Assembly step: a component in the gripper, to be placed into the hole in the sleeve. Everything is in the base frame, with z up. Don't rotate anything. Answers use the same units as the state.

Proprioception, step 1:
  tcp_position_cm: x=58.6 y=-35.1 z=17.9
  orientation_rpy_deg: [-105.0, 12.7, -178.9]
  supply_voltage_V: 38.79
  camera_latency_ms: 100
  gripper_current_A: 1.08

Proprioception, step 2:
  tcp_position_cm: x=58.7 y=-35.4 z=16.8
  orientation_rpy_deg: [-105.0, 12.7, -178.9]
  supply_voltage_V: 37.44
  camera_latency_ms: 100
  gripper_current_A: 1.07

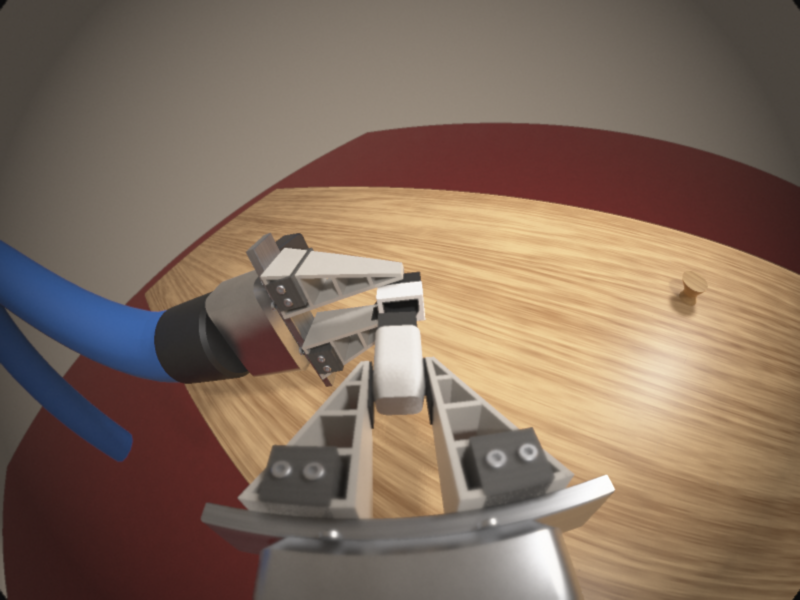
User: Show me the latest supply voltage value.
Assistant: 37.44 V
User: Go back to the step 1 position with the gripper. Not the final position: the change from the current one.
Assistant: x=-0.1 y=0.3 z=1.1
